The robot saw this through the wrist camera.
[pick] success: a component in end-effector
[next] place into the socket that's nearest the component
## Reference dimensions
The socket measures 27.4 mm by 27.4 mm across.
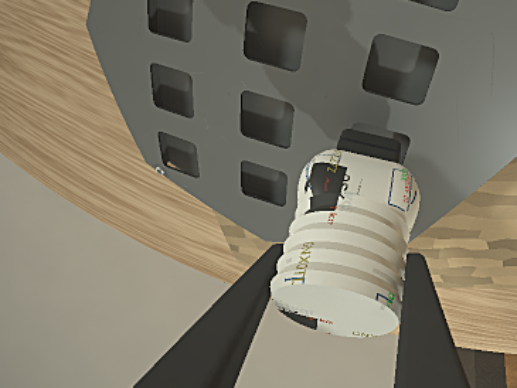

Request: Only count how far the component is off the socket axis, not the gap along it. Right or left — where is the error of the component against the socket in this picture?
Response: Left
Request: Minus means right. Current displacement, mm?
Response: 3 mm
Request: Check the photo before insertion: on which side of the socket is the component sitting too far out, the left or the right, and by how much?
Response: The left, 3 mm
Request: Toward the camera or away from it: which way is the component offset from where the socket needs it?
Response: Toward
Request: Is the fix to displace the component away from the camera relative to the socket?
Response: Yes
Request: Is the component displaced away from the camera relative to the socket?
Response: No
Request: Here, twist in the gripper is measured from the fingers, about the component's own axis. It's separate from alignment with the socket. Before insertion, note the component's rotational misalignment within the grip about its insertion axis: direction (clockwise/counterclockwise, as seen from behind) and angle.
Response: Clockwise, 14°
